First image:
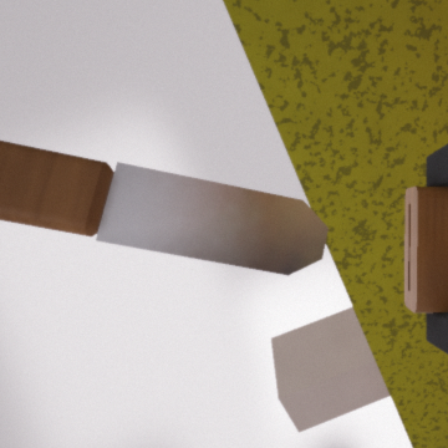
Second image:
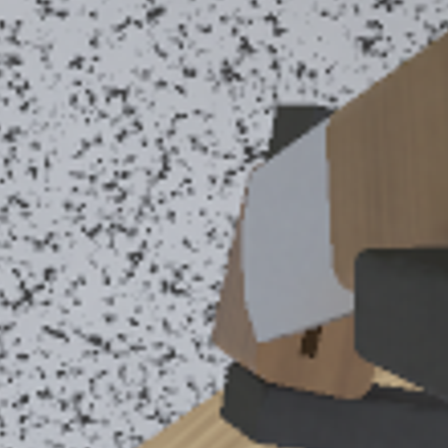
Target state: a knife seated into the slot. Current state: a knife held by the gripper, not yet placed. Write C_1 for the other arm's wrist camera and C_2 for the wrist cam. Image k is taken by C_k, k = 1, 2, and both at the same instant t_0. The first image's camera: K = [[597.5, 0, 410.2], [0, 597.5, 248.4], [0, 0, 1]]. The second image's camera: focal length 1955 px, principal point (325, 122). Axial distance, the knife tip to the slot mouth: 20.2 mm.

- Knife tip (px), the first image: (325, 243)
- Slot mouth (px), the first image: (409, 247)
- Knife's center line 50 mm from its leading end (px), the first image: (130, 205)
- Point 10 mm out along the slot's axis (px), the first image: (369, 247)
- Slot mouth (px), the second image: (324, 279)
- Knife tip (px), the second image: (245, 264)
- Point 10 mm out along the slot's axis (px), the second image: (341, 285)
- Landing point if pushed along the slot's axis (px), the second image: (218, 253)
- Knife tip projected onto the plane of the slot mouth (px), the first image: (399, 243)

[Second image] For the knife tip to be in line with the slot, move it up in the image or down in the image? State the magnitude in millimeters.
Down, 3.8 mm

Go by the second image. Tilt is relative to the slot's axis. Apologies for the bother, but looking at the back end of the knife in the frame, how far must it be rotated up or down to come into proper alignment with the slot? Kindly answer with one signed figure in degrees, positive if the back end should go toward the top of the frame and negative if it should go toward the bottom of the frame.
-11°

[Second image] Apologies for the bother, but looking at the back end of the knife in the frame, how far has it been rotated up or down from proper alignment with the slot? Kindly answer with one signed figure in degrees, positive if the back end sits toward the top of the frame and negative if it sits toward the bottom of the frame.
+11°

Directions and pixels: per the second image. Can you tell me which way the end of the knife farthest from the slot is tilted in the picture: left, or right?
Right

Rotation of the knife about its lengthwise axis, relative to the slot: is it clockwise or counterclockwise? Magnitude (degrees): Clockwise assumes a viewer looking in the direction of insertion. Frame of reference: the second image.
Counterclockwise, 13°

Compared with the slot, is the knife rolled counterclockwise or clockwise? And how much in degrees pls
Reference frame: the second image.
Counterclockwise, 13°
